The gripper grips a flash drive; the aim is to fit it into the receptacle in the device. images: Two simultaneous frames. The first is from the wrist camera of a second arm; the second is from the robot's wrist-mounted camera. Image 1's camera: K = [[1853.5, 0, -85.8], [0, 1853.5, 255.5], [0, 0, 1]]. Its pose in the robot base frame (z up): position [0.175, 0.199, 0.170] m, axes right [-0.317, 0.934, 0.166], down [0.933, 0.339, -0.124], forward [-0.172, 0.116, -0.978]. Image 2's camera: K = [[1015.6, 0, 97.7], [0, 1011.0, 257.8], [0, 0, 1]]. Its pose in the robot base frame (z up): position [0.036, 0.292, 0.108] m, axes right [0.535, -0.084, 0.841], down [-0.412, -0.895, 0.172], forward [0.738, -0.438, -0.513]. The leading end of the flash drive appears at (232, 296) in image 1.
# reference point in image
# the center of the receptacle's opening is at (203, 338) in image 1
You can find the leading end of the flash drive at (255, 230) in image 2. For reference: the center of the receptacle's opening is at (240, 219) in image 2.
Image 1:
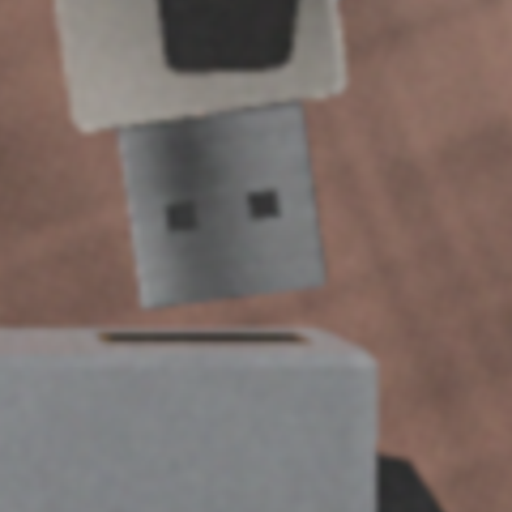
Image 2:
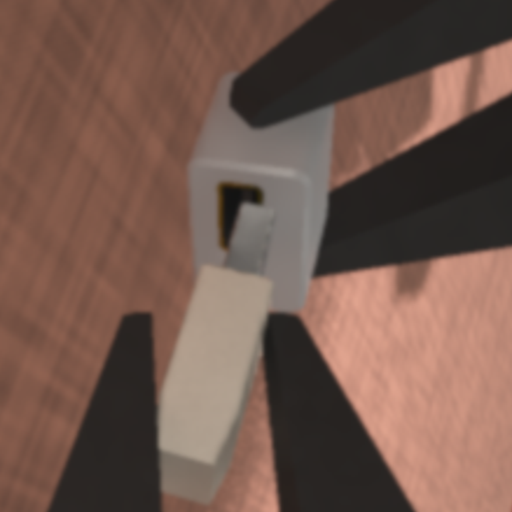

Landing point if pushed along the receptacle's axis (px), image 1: (231, 343)
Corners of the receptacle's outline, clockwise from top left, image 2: (221, 183), (259, 188), (258, 253), (223, 247)
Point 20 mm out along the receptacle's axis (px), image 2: (205, 329)
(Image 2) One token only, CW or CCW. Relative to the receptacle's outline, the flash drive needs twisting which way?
CCW
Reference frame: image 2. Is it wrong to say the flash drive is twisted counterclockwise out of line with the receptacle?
Yes
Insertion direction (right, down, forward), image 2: [0.31, -0.72, 0.62]
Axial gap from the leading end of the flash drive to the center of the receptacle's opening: 3.1 mm
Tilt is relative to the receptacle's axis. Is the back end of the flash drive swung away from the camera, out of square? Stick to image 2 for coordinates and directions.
Yes
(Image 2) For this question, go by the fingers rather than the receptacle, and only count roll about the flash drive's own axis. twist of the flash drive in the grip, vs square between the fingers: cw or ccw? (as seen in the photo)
ccw
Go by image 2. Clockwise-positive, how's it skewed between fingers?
-3°
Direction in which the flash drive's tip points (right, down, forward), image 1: [0.14, 0.99, 0.04]
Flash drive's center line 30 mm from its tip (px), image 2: (197, 427)
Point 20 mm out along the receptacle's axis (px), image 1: (206, 38)
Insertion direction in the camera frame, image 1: [0.00, 1.00, 0.06]
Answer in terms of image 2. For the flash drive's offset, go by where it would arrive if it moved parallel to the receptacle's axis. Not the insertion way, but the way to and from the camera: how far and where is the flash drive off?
2.0 mm too close to the camera
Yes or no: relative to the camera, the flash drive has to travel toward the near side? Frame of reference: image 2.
No
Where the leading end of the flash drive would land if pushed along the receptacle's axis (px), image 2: (260, 214)
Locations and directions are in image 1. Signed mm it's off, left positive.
-1.9 mm
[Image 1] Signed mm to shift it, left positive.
1.9 mm
